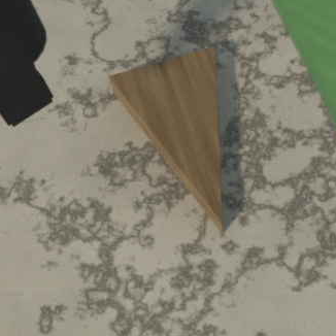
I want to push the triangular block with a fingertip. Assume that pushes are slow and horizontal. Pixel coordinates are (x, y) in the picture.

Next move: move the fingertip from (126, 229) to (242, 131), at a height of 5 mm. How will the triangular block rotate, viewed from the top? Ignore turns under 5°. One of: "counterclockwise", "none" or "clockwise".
counterclockwise
